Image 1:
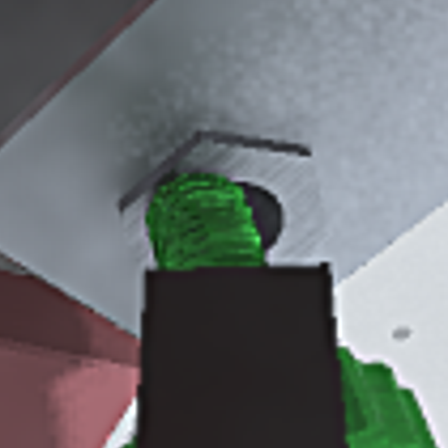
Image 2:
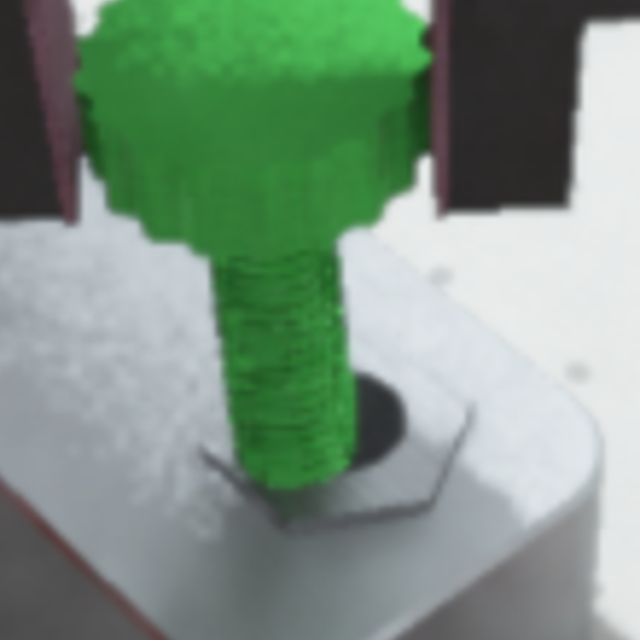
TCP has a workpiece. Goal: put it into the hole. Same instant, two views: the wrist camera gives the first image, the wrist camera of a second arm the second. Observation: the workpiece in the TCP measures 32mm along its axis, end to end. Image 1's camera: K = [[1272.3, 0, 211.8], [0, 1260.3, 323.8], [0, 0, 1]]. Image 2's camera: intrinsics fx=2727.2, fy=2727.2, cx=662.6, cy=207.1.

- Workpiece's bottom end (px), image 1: [196, 212]
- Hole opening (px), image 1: [227, 227]
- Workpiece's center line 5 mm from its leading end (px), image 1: [208, 253]
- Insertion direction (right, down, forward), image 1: [-0.19, -0.69, 0.70]
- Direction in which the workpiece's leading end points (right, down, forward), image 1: [-0.19, -0.66, 0.73]
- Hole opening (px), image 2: [337, 420]
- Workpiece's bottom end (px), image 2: [294, 442]
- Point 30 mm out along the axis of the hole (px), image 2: [324, 60]
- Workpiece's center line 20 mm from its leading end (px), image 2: [269, 211]
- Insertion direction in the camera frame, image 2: [-0.06, 0.72, 0.69]
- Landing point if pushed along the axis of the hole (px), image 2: [295, 451]
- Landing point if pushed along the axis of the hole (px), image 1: [194, 206]
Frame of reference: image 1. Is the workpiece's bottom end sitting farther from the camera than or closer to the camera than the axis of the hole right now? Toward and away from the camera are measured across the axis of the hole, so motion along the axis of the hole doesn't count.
Closer
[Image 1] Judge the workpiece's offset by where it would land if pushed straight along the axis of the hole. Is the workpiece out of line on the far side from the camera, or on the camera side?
On the camera side, 3.0 mm.
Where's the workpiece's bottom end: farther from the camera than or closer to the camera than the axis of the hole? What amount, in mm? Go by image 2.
2.4 mm closer
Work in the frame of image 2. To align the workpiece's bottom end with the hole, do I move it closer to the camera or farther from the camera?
Farther
